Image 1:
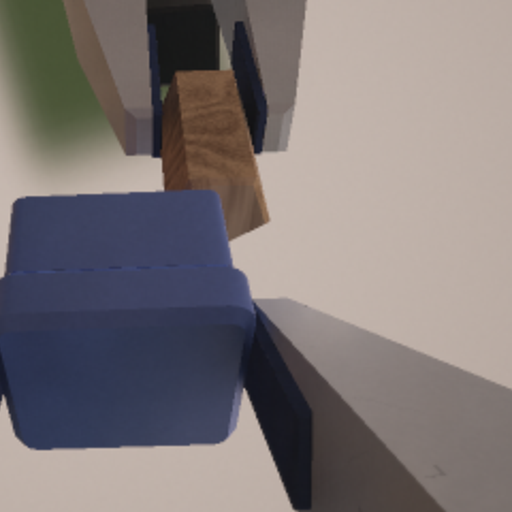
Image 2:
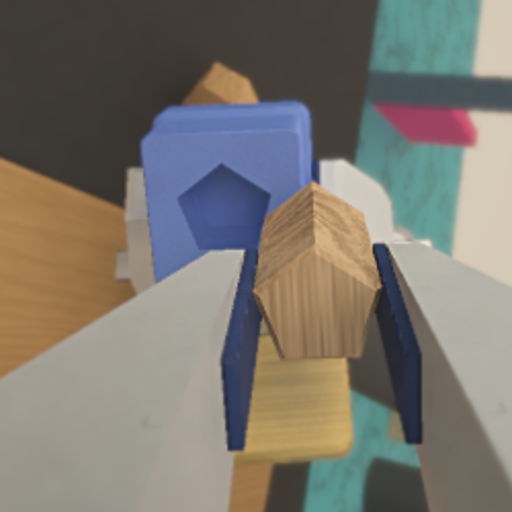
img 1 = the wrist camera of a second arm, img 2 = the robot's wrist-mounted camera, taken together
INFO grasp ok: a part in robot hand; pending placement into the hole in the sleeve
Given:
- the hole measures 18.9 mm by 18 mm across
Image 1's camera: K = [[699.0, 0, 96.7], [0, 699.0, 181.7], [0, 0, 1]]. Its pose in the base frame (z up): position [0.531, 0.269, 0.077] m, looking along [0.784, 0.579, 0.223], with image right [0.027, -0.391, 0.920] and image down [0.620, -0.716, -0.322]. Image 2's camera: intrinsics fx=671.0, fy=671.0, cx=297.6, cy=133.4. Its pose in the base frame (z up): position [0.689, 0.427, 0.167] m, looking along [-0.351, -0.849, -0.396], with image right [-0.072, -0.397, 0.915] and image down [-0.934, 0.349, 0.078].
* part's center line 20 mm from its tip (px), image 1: [208, 140]
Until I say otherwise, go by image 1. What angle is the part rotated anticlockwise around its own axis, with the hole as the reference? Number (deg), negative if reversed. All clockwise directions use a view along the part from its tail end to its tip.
0
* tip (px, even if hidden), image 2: [314, 228]
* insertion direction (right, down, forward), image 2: [0.03, -0.22, 0.98]
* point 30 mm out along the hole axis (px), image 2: [198, 275]
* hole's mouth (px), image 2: [225, 211]
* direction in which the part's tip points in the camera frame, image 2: [0.01, -0.20, 0.98]
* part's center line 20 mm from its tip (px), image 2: [316, 271]
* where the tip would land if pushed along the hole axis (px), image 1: [227, 252]
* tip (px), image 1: [220, 214]
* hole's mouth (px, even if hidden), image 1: [118, 261]
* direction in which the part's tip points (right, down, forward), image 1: [-0.01, 0.67, -0.74]
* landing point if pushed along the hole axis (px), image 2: [314, 213]
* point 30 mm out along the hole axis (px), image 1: [113, 142]
